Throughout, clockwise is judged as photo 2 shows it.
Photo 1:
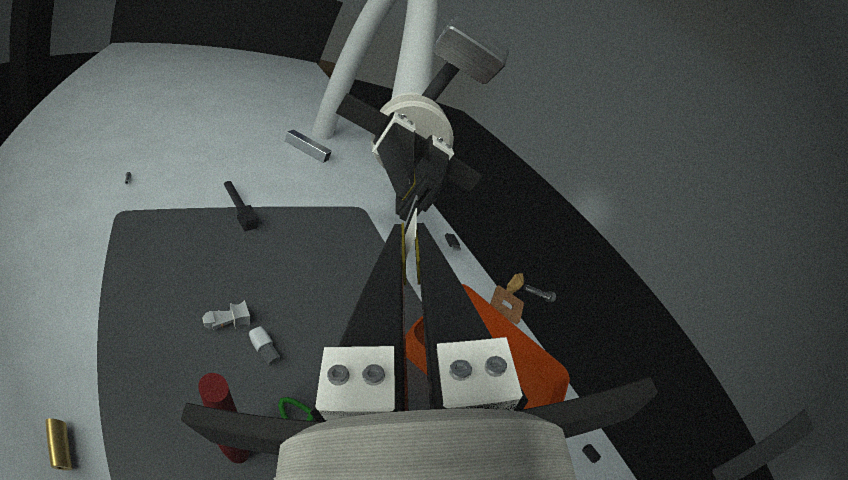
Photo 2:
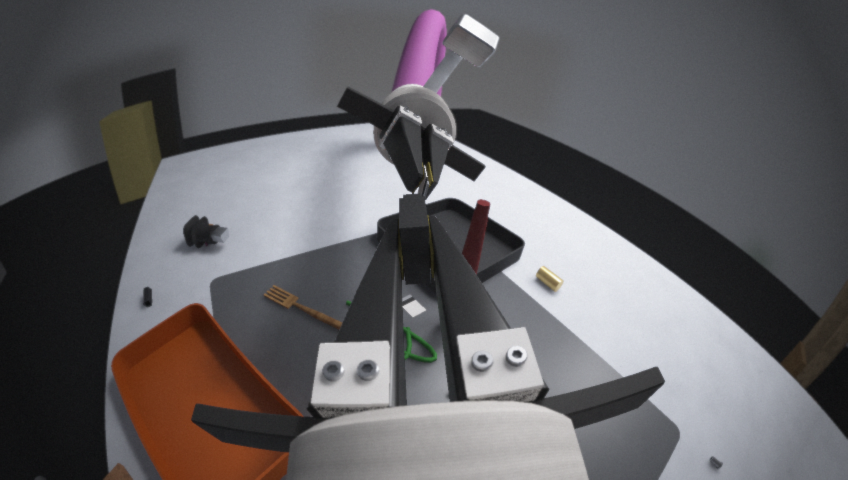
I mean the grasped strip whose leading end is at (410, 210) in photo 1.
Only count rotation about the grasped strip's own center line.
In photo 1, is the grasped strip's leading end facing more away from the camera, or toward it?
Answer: Away

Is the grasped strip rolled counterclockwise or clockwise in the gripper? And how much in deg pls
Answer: Counterclockwise, 18.6 degrees

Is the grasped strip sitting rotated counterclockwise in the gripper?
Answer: Yes
